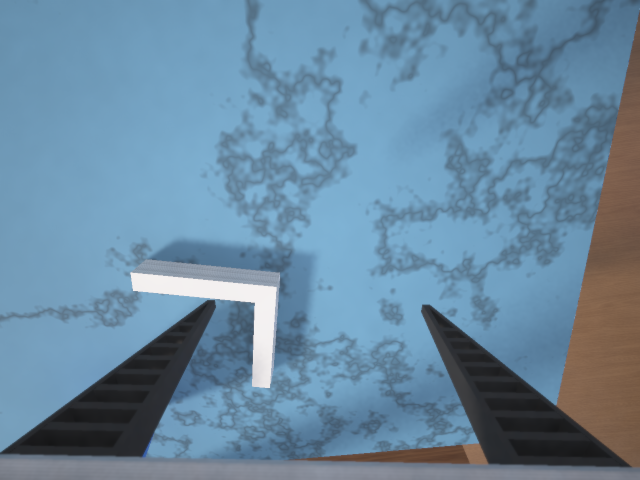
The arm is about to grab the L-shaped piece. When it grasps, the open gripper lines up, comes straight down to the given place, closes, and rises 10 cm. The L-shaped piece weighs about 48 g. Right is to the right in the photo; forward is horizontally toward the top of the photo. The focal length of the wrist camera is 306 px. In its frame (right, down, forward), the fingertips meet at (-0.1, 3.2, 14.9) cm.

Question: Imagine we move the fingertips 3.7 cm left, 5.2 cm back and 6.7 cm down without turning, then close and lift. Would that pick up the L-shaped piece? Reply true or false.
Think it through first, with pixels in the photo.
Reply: Open fingertips: (204, 309) and (337, 312)
Their height above the table: 1.1 cm
Way in: clear.
The fingers overlap it by 0.9 cm from their tips.
Width at the pads: 1.4 cm
Once gripped, the pads press on it head-on.
Weight: about 48 g
Center of mass: (235, 308), 2.3 cm horizontally from the middle of where it's gripped
The pads can hold that.
Answer: true

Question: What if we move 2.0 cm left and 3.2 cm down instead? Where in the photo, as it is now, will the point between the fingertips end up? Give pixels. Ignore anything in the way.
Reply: (285, 273)

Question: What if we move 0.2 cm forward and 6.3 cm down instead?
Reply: (319, 248)

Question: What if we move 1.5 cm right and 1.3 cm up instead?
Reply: (352, 323)

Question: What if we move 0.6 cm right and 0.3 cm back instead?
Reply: (330, 311)

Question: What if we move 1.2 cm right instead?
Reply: (343, 306)

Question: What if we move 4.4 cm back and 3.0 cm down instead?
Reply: (319, 336)

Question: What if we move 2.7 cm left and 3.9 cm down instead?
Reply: (274, 268)

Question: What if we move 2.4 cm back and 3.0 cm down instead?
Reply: (319, 309)
